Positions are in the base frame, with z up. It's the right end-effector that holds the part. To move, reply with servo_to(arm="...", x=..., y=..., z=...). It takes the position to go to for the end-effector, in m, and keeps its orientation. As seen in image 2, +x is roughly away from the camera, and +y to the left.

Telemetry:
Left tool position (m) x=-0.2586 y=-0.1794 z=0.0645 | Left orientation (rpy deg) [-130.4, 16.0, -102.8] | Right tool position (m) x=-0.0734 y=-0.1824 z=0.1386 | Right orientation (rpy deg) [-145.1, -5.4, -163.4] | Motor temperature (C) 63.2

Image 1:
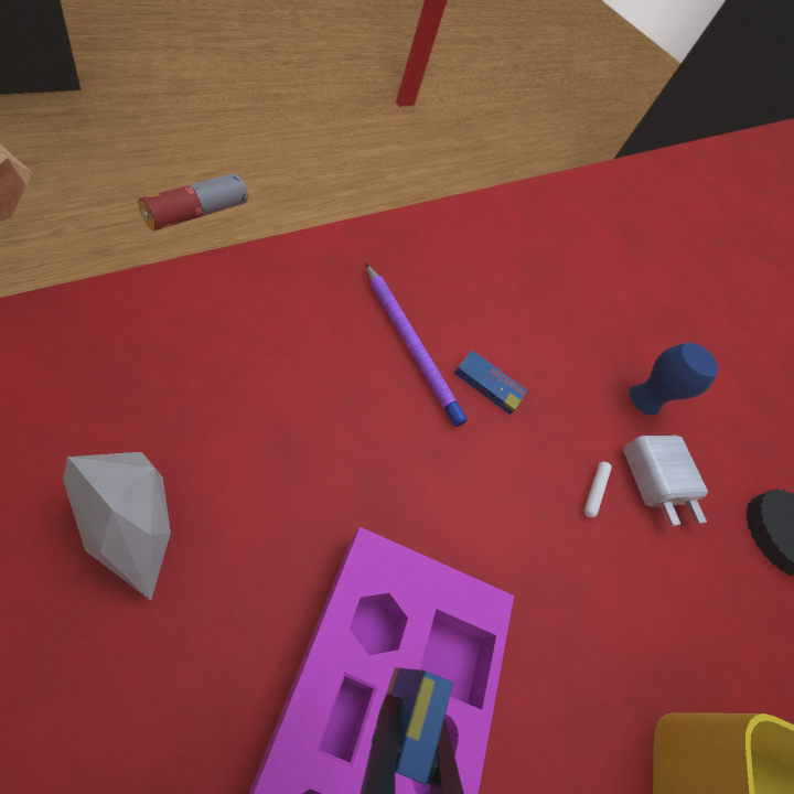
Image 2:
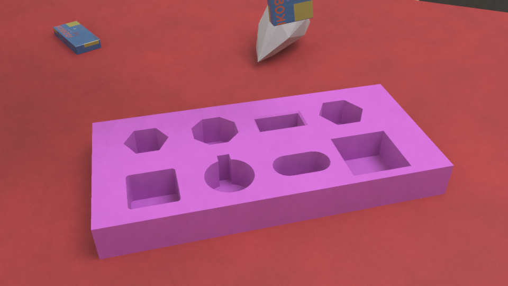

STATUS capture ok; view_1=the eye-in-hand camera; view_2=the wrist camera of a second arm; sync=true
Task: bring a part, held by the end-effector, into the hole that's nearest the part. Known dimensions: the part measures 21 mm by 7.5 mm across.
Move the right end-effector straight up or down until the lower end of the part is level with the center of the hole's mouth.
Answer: servo_to(arm="right", x=-0.0734, y=-0.1824, z=0.0766)
